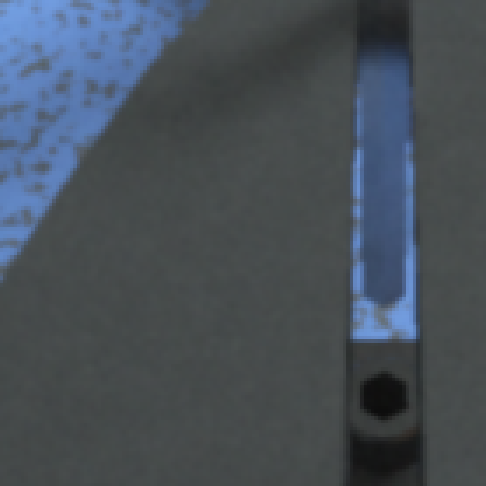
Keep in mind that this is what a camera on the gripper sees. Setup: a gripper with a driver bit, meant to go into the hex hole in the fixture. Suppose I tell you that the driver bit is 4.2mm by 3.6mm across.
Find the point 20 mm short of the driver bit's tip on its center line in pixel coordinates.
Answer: (383, 115)

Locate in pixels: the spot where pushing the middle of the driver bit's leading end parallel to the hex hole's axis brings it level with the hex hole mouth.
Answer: (383, 396)

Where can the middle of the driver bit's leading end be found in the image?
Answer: (383, 288)

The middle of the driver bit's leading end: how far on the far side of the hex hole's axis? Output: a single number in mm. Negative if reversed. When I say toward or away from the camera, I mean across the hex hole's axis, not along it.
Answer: -0.1

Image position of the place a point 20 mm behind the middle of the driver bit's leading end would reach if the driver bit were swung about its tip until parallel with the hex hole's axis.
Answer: (383, 114)

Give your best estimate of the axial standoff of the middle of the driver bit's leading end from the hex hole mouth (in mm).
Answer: 15.1

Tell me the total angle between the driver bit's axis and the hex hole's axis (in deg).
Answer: 0
